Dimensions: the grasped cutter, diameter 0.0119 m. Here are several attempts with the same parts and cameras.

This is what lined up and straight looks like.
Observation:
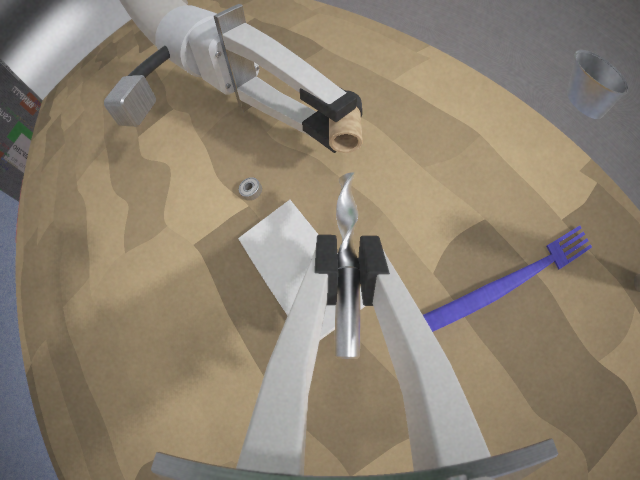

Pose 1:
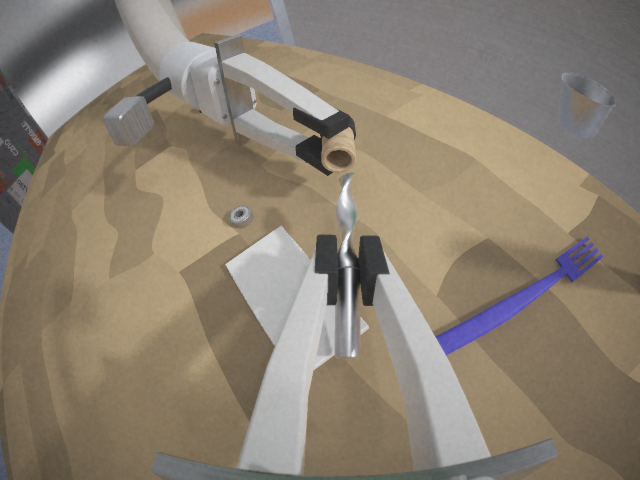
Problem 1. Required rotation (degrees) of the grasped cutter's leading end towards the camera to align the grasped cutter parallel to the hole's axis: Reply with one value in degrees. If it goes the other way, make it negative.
-13
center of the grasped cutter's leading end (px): (346, 176)
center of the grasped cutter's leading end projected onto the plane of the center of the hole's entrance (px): (345, 161)
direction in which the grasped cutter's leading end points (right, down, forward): [0.03, -0.93, 0.36]

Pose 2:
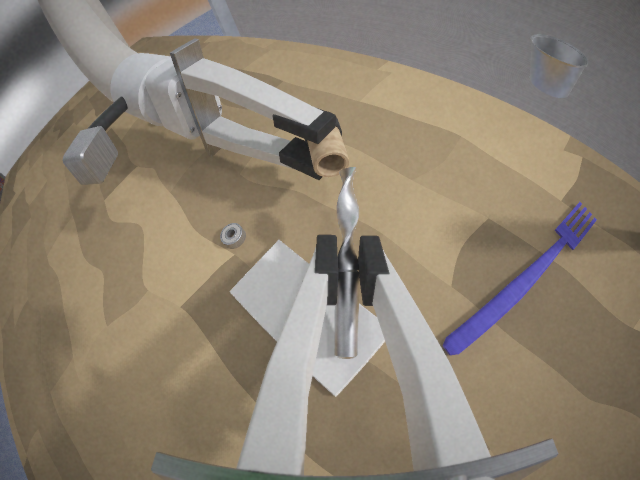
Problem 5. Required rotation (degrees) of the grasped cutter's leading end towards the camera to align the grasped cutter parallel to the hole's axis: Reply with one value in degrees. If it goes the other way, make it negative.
-17
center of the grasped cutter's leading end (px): (347, 170)
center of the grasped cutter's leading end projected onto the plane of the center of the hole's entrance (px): (344, 160)
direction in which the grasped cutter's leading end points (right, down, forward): [0.02, -0.98, 0.17]

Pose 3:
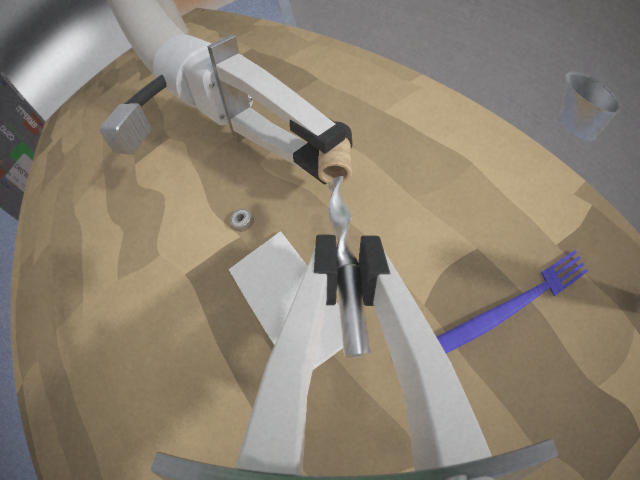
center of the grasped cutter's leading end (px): (335, 181)
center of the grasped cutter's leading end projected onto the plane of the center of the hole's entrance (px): (335, 169)
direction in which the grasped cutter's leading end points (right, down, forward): [-0.08, -0.89, 0.46]

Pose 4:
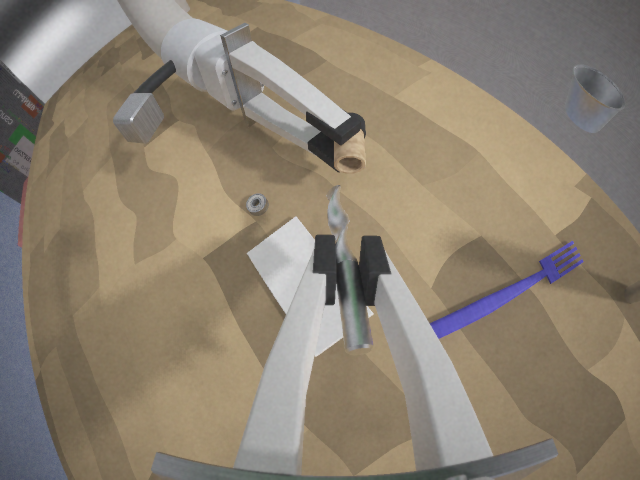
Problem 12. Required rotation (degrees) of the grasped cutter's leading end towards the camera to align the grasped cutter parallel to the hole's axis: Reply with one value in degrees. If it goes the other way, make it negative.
17
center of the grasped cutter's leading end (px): (333, 191)
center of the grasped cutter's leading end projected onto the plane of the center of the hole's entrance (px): (333, 163)
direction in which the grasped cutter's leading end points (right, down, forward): [-0.09, -0.78, 0.63]

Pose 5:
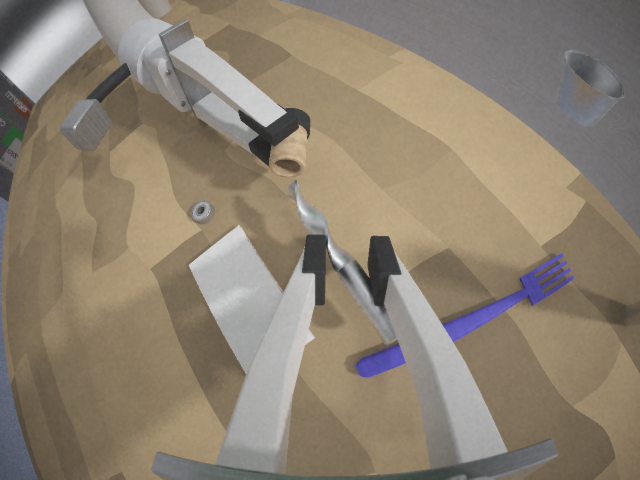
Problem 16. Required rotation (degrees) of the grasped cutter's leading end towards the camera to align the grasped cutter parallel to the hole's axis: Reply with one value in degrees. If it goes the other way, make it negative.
6
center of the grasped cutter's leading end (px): (291, 187)
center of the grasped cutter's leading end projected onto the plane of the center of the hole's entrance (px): (292, 173)
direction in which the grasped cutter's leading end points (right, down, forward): [-0.53, -0.78, 0.32]

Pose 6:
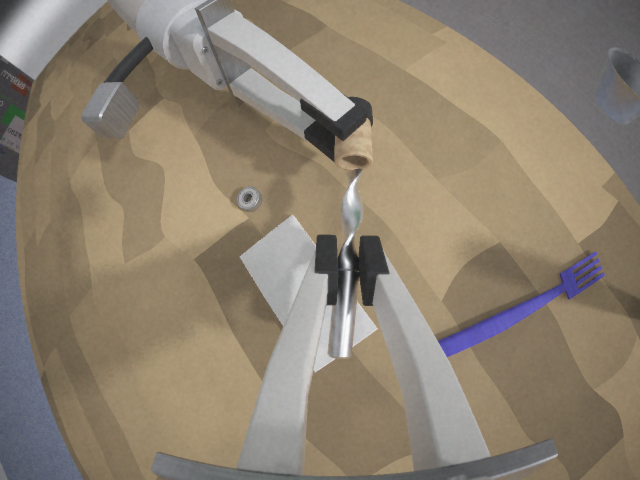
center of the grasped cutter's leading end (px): (354, 171)
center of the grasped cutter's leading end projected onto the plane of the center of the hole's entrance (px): (354, 166)
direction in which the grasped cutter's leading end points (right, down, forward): [0.10, -0.97, 0.22]

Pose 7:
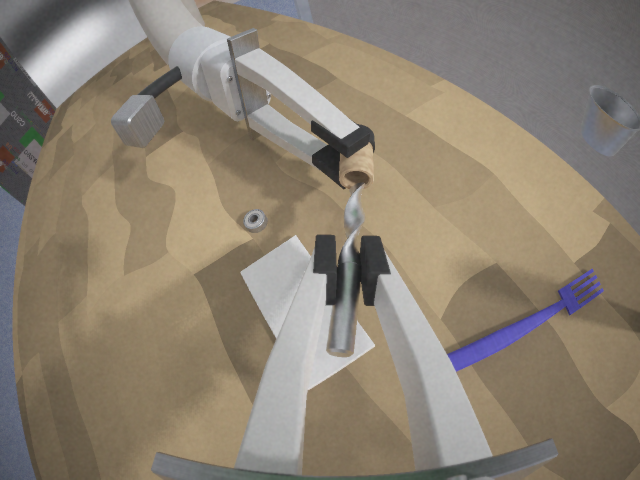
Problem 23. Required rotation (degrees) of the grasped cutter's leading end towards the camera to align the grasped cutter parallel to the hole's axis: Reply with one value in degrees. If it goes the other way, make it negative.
7
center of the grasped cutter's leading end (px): (357, 187)
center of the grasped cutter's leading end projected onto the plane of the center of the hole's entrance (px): (357, 184)
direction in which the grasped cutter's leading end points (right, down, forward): [0.14, -0.82, 0.55]
